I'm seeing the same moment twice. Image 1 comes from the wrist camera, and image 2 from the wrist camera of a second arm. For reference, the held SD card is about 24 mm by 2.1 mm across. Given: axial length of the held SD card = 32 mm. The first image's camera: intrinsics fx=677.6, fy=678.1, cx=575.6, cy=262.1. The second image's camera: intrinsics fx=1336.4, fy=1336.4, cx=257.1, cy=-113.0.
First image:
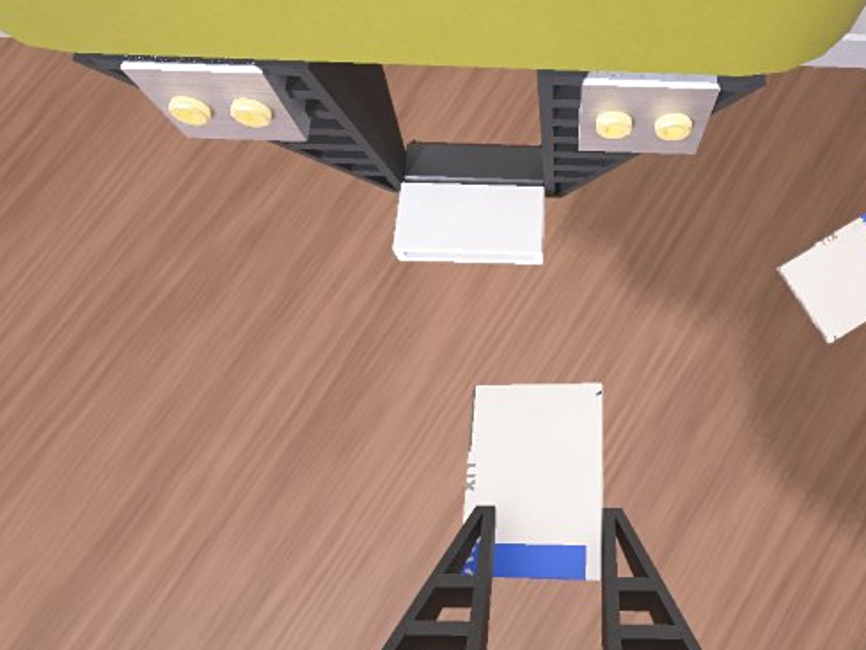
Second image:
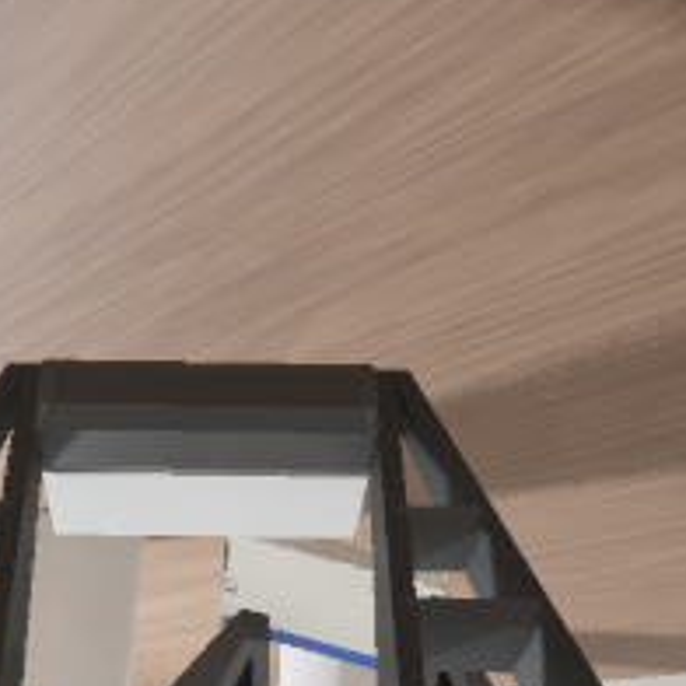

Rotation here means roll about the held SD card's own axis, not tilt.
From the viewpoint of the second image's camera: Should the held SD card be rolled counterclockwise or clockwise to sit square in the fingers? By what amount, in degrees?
counterclockwise, 14°
